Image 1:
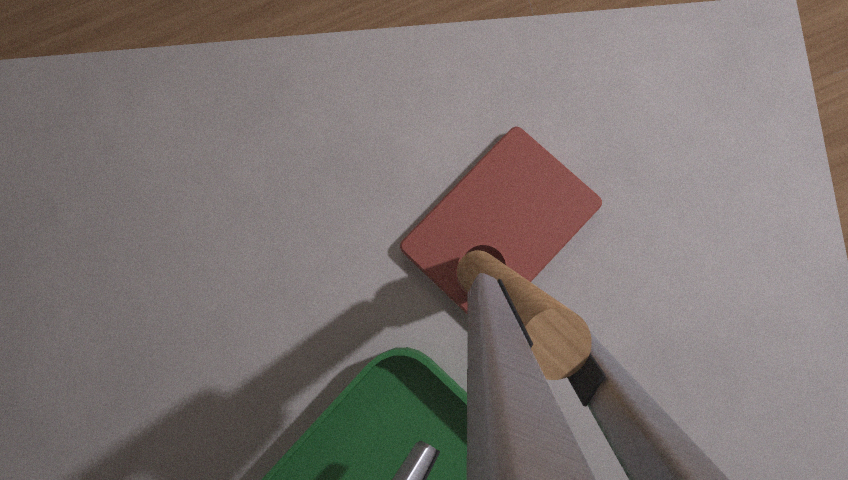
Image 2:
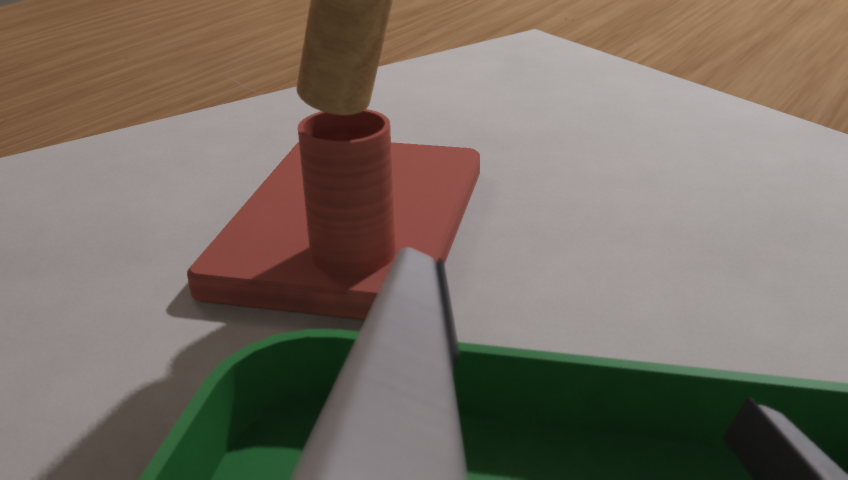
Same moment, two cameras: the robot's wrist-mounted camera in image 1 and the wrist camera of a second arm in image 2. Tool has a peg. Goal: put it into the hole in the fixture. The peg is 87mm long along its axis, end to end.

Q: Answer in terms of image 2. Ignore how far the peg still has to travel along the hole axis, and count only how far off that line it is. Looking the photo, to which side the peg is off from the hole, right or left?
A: Left

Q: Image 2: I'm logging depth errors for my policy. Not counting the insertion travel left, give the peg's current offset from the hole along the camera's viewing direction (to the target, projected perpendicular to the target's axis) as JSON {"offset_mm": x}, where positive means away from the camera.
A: {"offset_mm": -3.3}

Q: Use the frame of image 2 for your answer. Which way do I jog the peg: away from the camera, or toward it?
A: away

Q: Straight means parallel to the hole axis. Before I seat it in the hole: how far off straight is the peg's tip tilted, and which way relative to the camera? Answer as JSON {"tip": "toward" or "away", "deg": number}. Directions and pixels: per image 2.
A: {"tip": "away", "deg": 11}

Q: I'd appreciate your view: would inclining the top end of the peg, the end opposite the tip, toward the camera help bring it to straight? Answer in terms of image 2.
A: No

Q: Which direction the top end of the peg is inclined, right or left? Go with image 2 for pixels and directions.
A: It is inclined to the right.
